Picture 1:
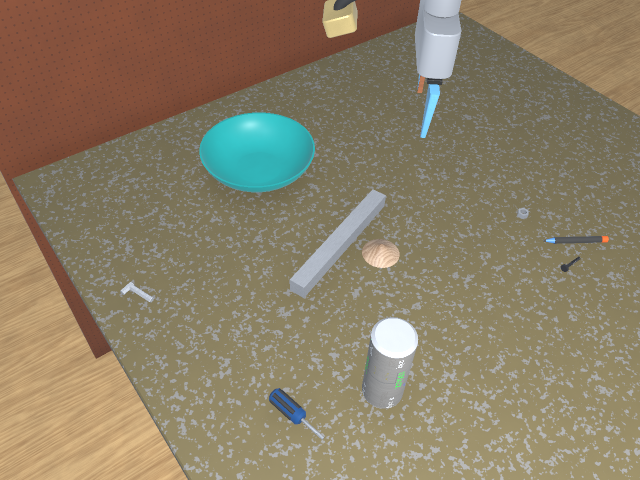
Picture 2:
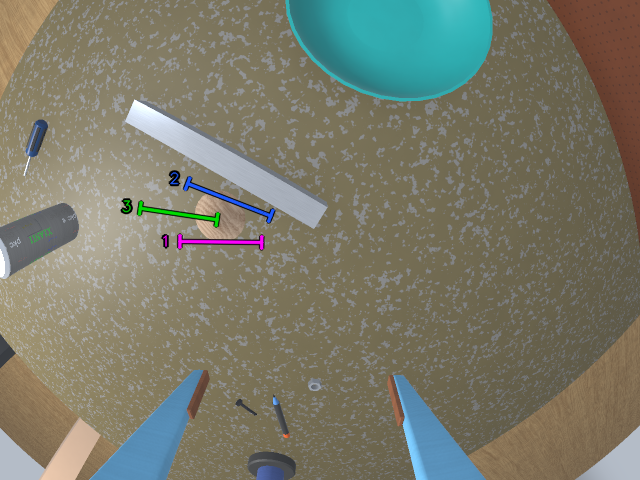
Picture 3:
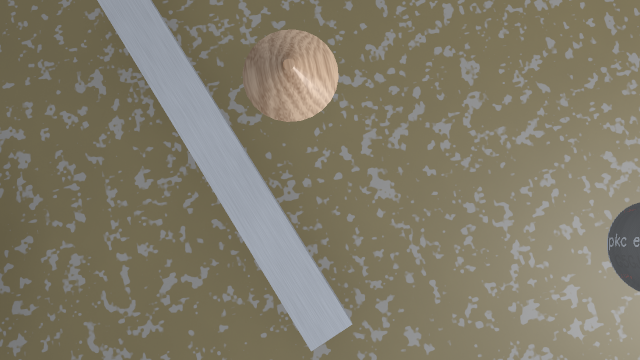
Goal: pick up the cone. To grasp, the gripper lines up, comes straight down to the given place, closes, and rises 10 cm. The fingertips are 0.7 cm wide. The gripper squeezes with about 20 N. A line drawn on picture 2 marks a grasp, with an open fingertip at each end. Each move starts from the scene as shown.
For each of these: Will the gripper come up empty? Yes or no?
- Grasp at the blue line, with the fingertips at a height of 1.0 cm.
Yes
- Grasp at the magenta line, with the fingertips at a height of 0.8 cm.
Yes
